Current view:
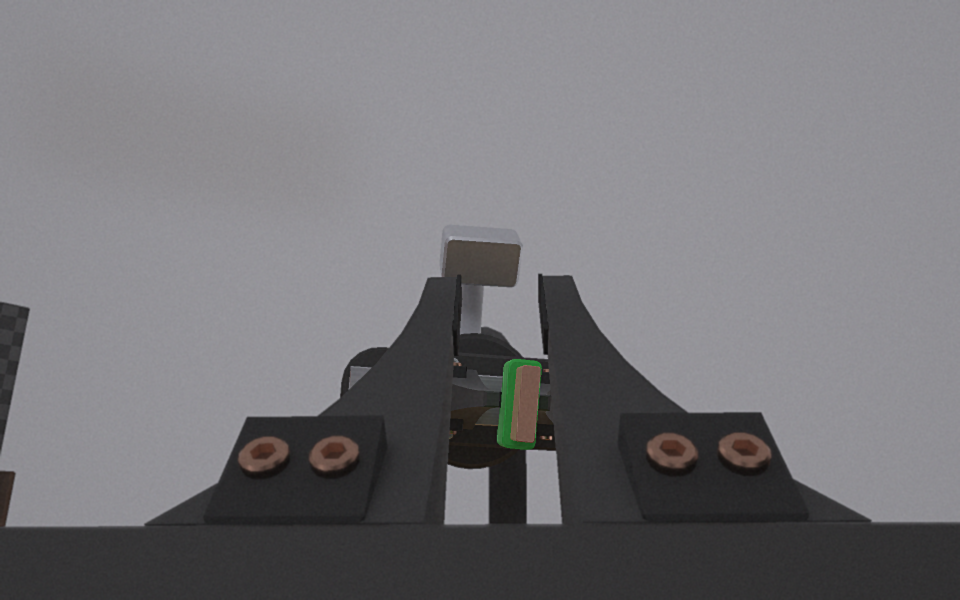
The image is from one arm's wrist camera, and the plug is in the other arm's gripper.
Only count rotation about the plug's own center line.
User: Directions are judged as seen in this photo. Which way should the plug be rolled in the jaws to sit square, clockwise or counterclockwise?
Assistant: Counterclockwise
